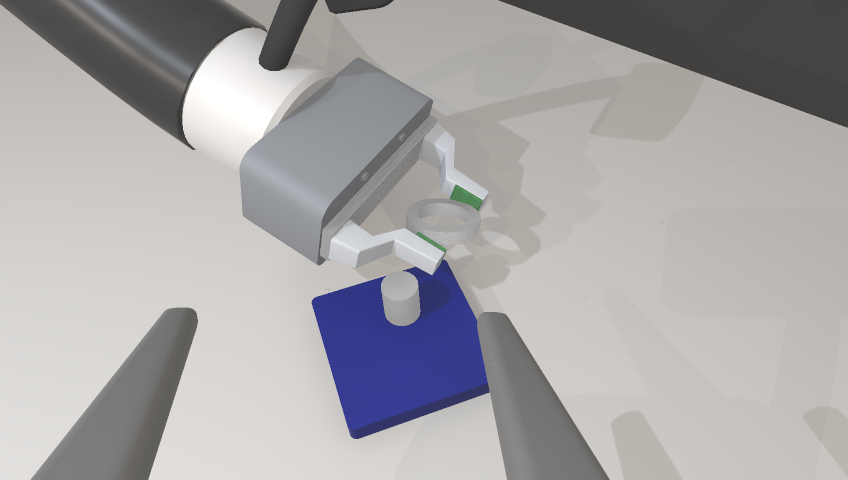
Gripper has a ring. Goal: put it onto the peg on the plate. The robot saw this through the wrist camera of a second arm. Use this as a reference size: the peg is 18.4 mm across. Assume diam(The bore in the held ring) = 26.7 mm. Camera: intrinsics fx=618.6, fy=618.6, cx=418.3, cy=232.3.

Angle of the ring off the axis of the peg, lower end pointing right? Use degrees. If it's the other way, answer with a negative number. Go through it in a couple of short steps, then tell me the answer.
Lower end at (442,226)
10 mm back along its center line: (444,209)
If it were straight, that would be at (442,213)
The difference has a component of 2.5 px right
At about 1.98 px/mm, that's 2.5 / 1.98 = 1.3 mm
Its rear end leans asin(1.3 / 10) = 7° that way, so its lower end points left
=> -7
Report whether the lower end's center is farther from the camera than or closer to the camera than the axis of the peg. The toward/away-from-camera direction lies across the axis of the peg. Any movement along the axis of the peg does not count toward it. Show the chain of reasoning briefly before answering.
Lower end at (442,226), peg at (399,285)
Gap along the axis ≈ 7.3 mm
Pushed straight on, it lands at (442,236)
Its miss has a component of 45.7 px farther from the camera
Scale that way ≈ 1.5 px/mm
Offset = 45.7 / 1.5 = 30.5 mm
=> Farther
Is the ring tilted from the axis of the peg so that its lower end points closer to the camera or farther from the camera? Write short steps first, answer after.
If it were straight, the ring would be seen about 44° from end-on
It's seen about 62° from end-on
Its rear end leans 62 - 44 = 18° farther from the camera, so its lower end points closer to the camera
=> Closer
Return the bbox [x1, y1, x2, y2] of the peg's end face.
[380, 271, 418, 300]
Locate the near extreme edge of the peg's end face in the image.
(400,300)
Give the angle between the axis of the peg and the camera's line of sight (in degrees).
39°
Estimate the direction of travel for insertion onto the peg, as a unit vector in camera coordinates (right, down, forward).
[0.05, 0.68, 0.73]
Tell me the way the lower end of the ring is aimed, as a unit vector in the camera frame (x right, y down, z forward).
[-0.06, 0.88, 0.48]
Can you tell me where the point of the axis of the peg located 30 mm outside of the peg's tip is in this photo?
(394,244)
